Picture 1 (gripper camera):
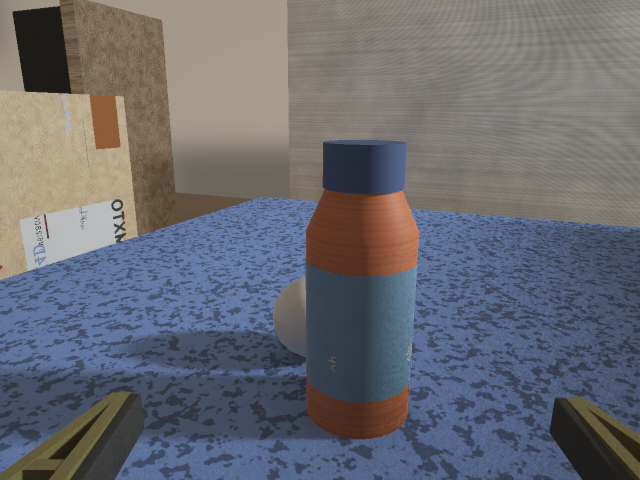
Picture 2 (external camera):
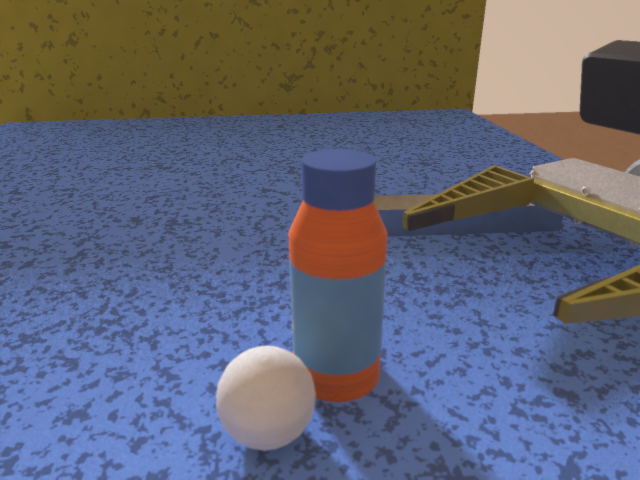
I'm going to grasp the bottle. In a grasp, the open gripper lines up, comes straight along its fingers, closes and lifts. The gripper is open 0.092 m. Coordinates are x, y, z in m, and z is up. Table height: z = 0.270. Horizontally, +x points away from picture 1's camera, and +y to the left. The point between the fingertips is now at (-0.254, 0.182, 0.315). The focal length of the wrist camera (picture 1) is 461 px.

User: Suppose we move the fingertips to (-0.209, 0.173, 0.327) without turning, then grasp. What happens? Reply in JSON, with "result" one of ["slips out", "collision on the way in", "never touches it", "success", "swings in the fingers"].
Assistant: {"result": "never touches it"}
